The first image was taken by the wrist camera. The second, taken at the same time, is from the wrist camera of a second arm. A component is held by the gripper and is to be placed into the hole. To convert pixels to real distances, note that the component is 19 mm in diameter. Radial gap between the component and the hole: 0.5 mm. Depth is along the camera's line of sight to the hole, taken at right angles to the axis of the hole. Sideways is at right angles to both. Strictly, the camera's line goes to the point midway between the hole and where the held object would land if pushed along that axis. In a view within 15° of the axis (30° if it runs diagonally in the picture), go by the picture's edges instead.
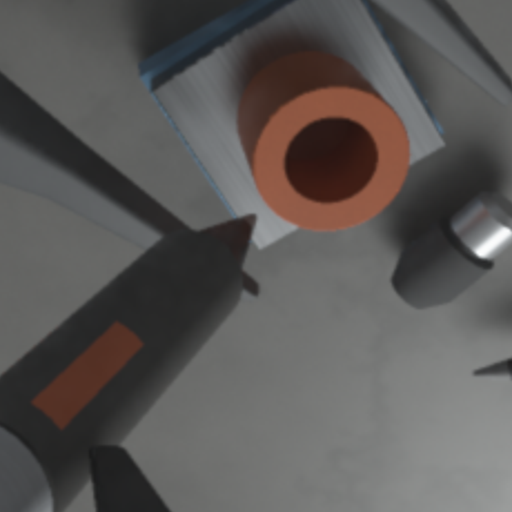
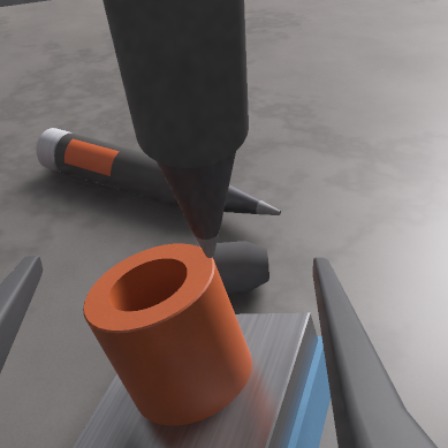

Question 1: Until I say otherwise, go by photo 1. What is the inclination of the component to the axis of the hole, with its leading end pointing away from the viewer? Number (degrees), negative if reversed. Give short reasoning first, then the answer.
Leading end at (253, 217)
50 mm back along its center line: (165, 305)
If it were straight, that would be at (289, 328)
The difference has a component of 55.5 px toward the viewer
At about 5.22 px/mm, that's 55.5 / 5.22 = 10.6 mm
Its tail end leans asin(10.6 / 50) = 12° that way, so its leading end points away from the viewer
Final answer: 12

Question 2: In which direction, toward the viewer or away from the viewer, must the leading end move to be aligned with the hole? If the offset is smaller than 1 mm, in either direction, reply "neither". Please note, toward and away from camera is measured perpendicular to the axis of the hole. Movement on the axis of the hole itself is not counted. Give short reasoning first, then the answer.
Photo 1: leading end at (253, 217), hole at (330, 160)
Photo 2: leading end at (209, 254), hole at (147, 283)
Let g be the gap along the axis, d the offset away from photo 1's camera, and s the offset to the right in photo 1
s ≈ -19.7 mm
In photo 1 it looks 2.5 mm out along the axis: 0.38 g + 0.92 d + 0.1 s = 2.5
In photo 2 it looks -0.1 mm out along the axis: 0.86 g + 0.35 d + 0.38 s = -0.1
Solving: g = 7.9 mm, d = 1.6 mm
Final answer: toward

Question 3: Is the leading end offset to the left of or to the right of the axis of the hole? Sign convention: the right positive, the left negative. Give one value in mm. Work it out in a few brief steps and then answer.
Leading end at (253, 217), hole at (330, 160)
Gap along the axis ≈ 7.9 mm
Pushed straight in, it lands at (248, 204)
Its miss has a component of 92.7 px to the left
Scale that way ≈ 4.71 px/mm
Offset = 92.7 / 4.71 = 19.7 mm
Final answer: -19.7
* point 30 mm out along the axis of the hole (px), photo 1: (361, 212)
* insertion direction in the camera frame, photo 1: [0.09, -0.38, 0.92]
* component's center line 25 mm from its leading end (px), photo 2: (198, 173)
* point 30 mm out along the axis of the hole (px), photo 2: (94, 173)
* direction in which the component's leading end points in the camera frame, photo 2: [0.03, 0.56, 0.83]
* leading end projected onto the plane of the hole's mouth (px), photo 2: (220, 282)

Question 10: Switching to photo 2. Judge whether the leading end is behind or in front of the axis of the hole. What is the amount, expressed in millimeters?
12.3 mm in front

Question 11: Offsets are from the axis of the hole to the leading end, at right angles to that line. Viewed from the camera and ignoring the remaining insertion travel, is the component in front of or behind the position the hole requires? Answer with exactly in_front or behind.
in_front

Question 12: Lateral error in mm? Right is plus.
15.5 mm

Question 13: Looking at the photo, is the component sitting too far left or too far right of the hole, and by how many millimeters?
Too far right, 15.5 mm
